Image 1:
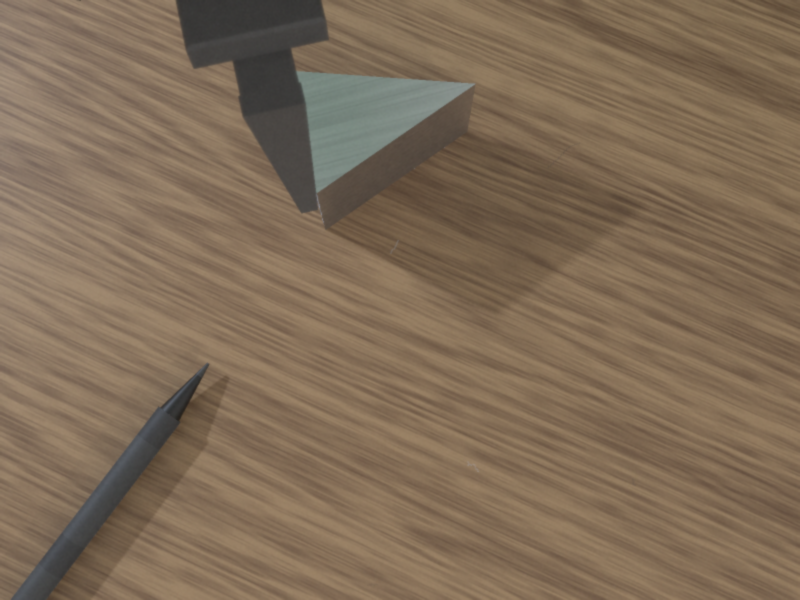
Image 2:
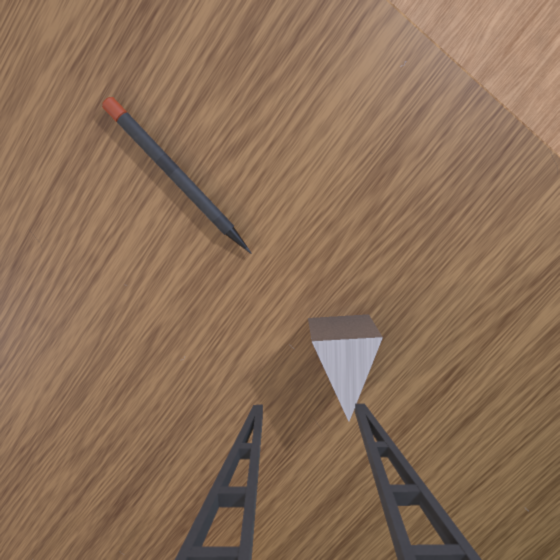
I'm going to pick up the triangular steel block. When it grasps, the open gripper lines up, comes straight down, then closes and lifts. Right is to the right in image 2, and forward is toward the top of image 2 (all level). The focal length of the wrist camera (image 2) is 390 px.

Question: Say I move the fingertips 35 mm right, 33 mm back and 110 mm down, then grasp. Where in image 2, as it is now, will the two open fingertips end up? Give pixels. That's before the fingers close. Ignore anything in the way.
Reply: [317, 361] and [372, 360]

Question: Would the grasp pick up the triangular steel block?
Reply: Yes
